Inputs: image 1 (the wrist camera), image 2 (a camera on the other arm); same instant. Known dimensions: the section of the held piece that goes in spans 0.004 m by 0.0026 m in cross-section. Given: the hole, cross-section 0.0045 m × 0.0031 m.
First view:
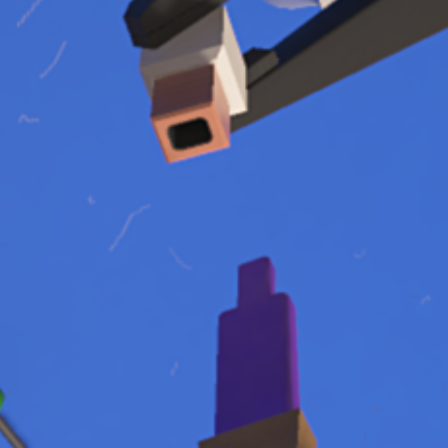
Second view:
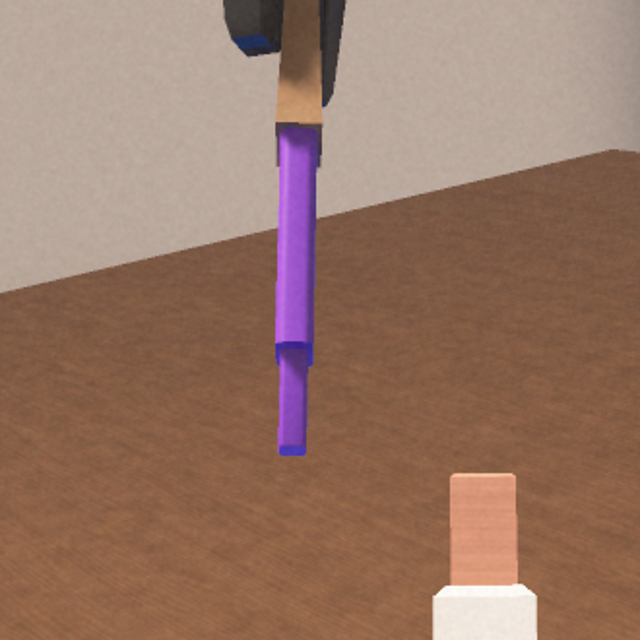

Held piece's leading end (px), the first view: [256, 268]
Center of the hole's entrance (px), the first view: [189, 134]
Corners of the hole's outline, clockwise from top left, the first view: [166, 127], [204, 117], [213, 140], [174, 151]
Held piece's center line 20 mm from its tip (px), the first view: [257, 374]
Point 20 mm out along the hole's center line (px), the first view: [183, 226]
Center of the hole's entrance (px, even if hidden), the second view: [482, 480]
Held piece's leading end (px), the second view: [292, 451]
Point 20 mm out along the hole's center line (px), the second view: [479, 277]
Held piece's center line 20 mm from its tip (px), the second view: [296, 247]
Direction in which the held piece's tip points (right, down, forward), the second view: [0.02, 0.94, -0.34]
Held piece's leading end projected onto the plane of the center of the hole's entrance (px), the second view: [291, 477]
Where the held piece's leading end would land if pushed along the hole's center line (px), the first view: [256, 256]
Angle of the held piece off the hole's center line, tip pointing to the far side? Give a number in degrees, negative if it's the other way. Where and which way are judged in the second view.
0
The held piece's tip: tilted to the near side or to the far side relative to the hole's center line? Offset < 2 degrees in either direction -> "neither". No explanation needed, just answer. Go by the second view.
neither
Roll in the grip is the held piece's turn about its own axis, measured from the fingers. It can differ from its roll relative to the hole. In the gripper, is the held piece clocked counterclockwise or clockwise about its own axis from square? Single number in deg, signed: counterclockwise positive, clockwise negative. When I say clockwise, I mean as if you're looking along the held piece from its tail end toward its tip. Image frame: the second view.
22
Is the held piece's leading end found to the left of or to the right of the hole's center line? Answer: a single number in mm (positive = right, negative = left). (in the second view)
-18
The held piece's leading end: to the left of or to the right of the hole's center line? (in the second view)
Left
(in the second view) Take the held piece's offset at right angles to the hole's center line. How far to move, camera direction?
2 mm away from the camera.
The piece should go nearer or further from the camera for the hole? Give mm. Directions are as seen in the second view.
Further, 2 mm.
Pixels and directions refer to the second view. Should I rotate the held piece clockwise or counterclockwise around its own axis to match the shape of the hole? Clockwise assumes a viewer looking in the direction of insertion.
Clockwise
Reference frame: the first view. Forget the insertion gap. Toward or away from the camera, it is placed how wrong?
Too far away from the camera
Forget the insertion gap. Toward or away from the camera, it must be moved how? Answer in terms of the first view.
Toward the camera
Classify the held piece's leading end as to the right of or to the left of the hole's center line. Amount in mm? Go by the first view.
8 mm right
